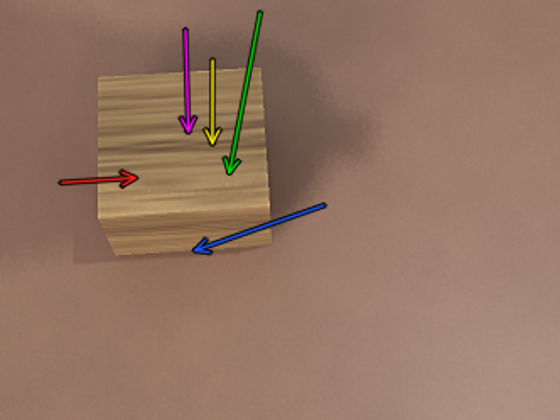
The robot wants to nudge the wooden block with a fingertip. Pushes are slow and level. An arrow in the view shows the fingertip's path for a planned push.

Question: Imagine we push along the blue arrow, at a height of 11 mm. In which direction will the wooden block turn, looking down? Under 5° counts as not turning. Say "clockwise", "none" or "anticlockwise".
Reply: clockwise
